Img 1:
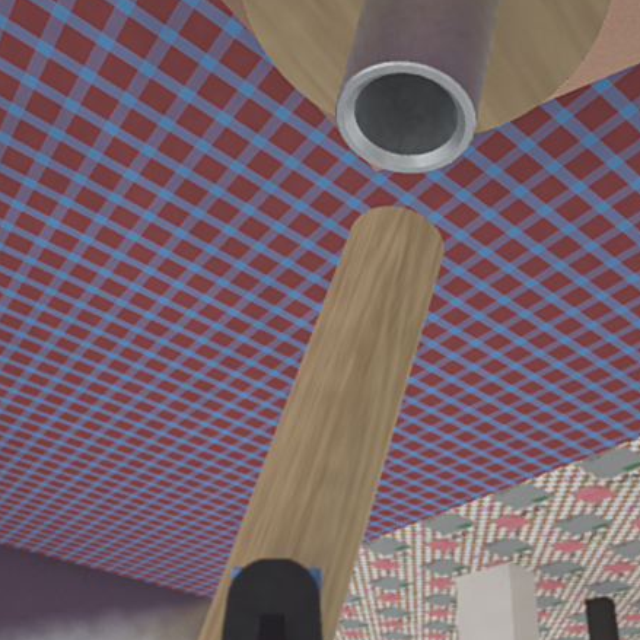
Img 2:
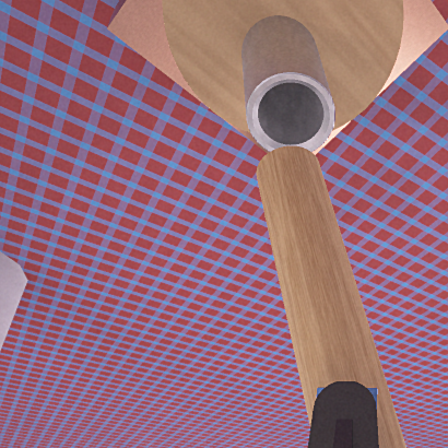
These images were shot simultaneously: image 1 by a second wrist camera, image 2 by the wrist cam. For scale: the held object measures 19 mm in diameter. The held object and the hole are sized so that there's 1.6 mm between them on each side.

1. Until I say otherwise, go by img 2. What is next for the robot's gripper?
Swing the held object's tail end 4° to the left and 9° nearer to the camera, pivoting on its tip. Shift the held object 4 mm to the right. Then slide it straight in.

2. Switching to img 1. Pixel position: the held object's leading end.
(396, 244)

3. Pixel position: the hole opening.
(403, 123)

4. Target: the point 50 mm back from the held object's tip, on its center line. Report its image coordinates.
(327, 455)

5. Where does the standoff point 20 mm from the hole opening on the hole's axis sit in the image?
(386, 199)

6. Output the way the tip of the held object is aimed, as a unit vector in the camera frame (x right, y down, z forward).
[0.29, -0.84, 0.46]

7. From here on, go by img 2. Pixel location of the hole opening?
(291, 117)

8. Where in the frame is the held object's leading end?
(288, 171)

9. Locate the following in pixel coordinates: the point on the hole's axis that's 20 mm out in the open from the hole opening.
(297, 150)

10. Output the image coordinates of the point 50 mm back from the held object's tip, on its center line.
(325, 311)

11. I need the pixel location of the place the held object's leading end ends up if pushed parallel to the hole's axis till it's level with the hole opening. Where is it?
(280, 119)

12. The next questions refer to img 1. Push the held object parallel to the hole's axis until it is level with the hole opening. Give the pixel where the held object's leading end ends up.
(421, 126)

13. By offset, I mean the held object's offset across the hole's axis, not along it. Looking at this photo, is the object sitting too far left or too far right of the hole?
It's sitting too far right.
